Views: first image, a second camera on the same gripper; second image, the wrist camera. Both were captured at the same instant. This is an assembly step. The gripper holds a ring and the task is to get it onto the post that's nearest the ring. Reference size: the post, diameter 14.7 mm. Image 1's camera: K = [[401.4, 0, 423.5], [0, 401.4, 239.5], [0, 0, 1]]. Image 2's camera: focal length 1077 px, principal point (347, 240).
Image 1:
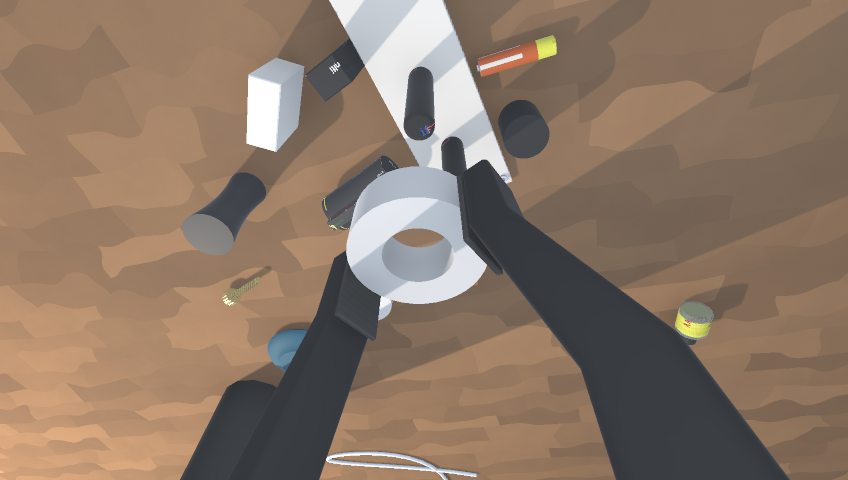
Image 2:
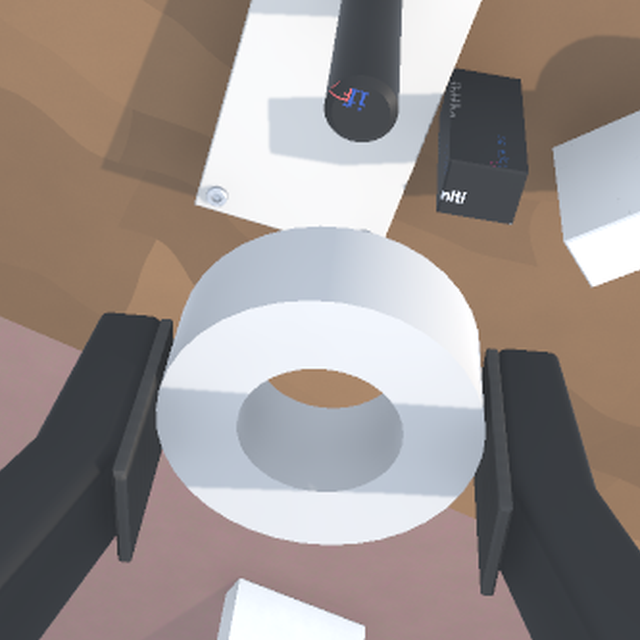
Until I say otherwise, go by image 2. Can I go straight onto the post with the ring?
Yes. It's lined up and straight, so push it straight on.

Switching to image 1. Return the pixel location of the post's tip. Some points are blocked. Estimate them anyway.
(419, 127)

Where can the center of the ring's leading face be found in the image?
(418, 222)

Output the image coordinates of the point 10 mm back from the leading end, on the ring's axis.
(418, 242)

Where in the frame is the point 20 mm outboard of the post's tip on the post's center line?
(418, 147)

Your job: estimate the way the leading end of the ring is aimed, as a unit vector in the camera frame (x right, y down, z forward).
[0.00, -0.64, 0.77]

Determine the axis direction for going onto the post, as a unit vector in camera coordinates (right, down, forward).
[0.01, -0.64, 0.76]

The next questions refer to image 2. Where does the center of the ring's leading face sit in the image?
(328, 351)

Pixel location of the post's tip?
(360, 113)

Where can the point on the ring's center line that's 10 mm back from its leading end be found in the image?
(323, 399)

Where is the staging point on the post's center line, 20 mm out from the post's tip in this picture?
(355, 163)

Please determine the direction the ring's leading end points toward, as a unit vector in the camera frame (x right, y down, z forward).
[0.06, -0.55, 0.83]

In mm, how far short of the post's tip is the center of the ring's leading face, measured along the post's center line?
73.0 mm

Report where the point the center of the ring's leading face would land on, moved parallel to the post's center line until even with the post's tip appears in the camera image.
(354, 112)

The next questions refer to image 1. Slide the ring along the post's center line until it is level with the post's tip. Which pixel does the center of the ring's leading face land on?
(421, 125)

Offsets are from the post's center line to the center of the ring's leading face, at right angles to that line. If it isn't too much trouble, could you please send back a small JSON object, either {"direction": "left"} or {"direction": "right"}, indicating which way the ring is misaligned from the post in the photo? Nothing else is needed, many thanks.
{"direction": "right"}

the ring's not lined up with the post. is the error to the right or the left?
to the right
